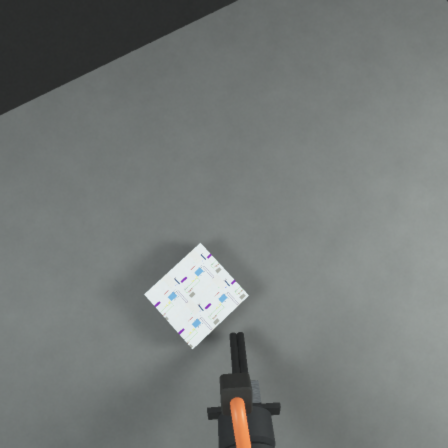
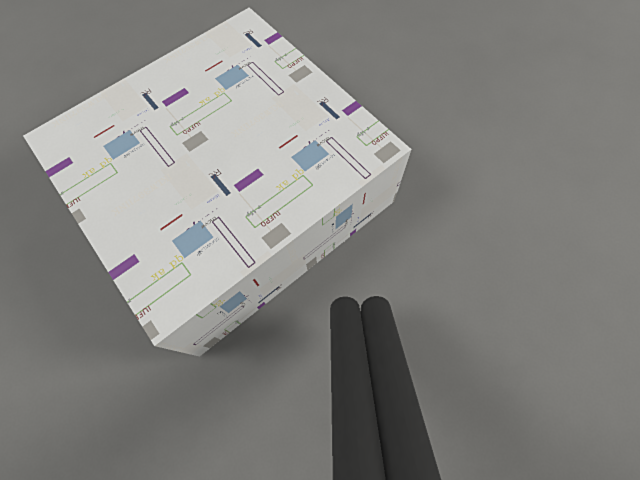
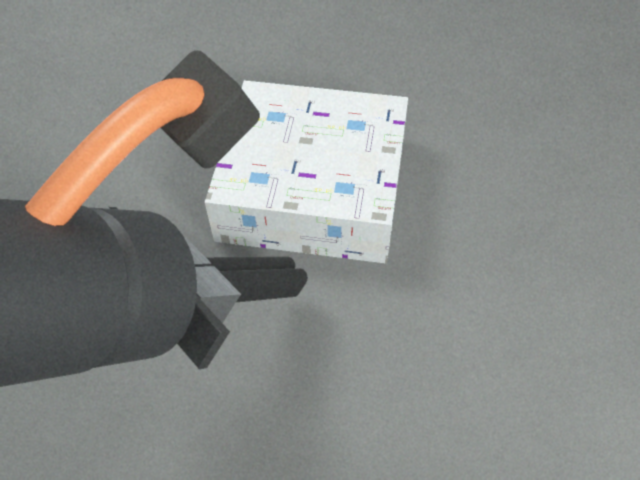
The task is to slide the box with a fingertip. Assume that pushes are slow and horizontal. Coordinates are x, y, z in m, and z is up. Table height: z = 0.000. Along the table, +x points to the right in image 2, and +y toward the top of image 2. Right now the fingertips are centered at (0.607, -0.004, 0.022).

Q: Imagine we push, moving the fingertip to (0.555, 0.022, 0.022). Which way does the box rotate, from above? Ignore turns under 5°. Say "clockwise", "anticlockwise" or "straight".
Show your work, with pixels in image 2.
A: The push goes from (359, 316) to (219, 249).
In image 2, it goes mostly left.
The center of mass is at (225, 171).
The push's line passes below the center of mass.
Pushing left, below the center of mass, turns it clockwise.
Answer: clockwise

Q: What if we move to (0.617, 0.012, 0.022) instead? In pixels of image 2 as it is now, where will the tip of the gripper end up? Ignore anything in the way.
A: (386, 272)
